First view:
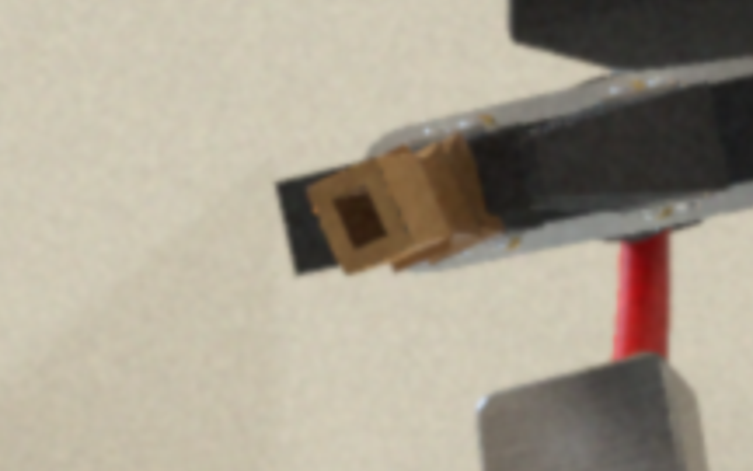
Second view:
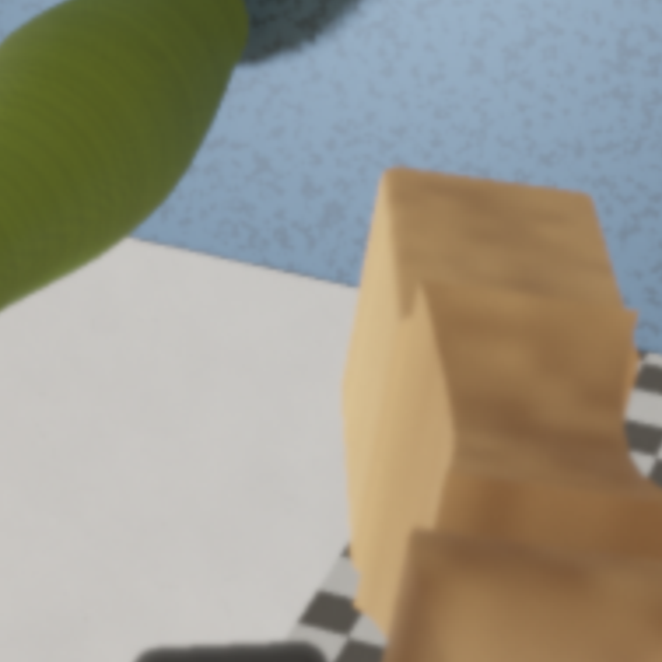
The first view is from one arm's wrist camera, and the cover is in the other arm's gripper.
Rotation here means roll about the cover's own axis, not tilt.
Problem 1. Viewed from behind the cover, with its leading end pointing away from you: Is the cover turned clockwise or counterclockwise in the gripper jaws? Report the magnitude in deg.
12 degrees clockwise
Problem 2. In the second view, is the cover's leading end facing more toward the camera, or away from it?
Away
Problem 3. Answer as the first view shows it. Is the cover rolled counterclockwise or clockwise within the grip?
Counterclockwise
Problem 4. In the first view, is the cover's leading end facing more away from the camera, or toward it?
Toward
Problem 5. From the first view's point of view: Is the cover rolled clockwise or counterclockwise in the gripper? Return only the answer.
Counterclockwise
